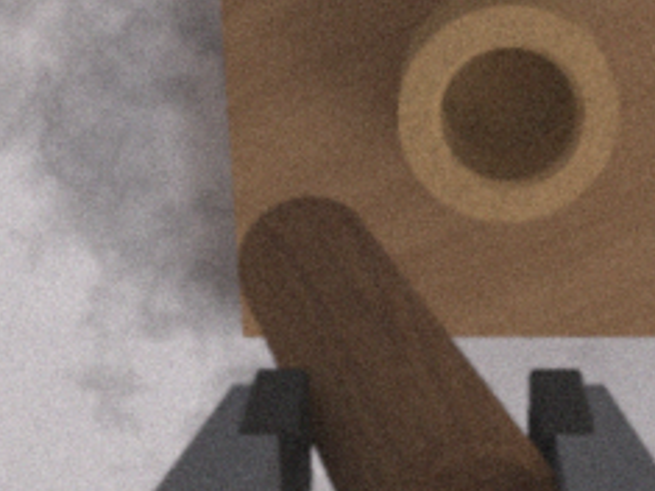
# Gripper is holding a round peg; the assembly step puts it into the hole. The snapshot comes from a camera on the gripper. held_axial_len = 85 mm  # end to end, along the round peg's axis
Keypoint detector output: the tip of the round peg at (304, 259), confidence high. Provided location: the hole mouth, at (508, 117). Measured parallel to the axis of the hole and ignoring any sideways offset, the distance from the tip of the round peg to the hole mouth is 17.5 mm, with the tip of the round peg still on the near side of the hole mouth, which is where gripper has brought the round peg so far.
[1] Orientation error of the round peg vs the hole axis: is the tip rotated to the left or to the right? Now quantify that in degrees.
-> left, 18°
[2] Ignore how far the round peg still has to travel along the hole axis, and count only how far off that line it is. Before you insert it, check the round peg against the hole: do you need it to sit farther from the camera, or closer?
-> Closer
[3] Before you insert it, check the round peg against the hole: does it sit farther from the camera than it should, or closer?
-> Farther
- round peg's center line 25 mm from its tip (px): (340, 318)
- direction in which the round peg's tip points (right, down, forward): [-0.30, -0.40, 0.87]
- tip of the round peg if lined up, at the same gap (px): (513, 146)
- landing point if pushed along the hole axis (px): (313, 223)
